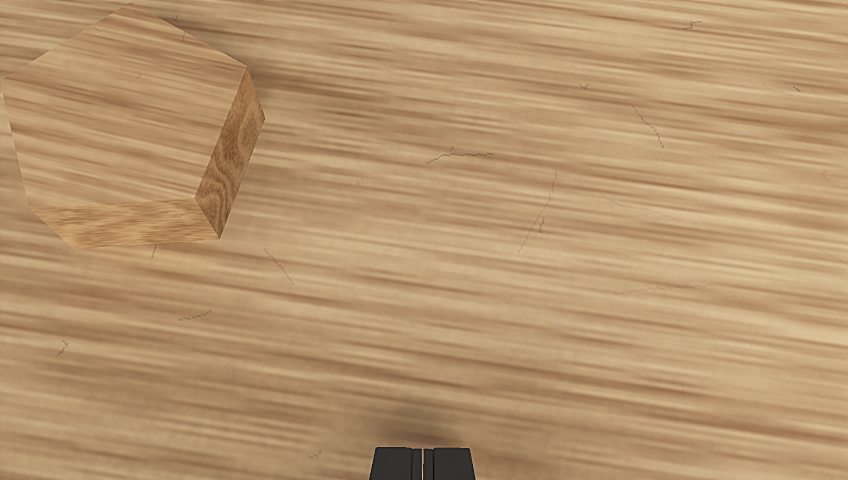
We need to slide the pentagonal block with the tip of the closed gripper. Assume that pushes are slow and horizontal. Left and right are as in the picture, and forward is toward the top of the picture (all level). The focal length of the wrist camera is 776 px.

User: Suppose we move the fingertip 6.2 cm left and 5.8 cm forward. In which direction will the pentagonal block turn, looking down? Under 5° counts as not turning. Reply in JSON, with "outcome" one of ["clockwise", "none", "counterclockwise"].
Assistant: {"outcome": "clockwise"}
